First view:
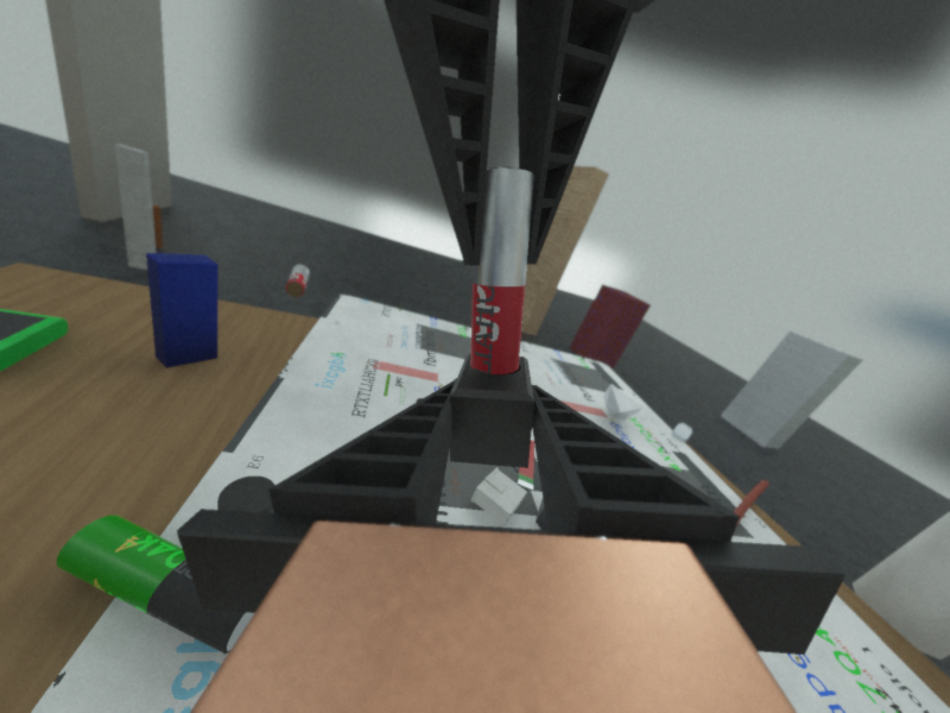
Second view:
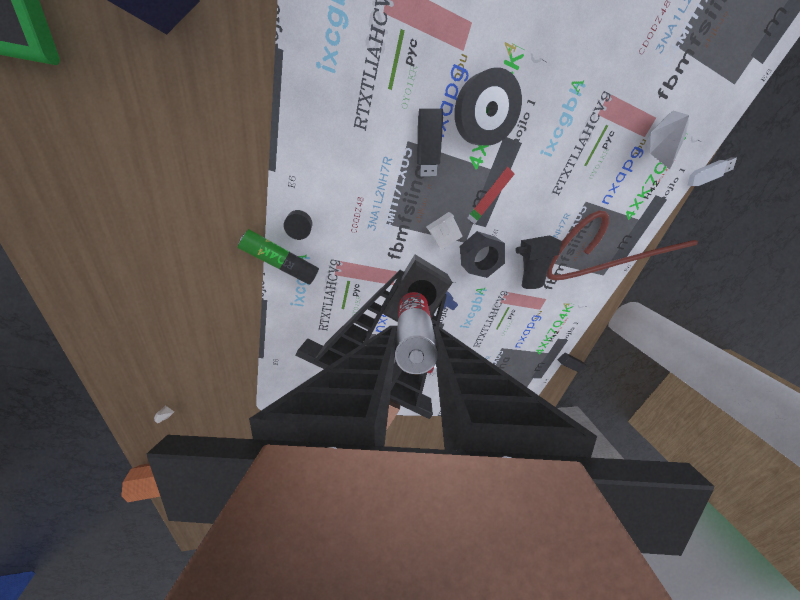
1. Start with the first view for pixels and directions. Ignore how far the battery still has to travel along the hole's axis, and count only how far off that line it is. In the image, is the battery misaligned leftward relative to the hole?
Yes
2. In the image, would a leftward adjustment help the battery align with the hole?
No
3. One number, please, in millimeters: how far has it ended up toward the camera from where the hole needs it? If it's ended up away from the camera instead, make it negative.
+8.6 mm
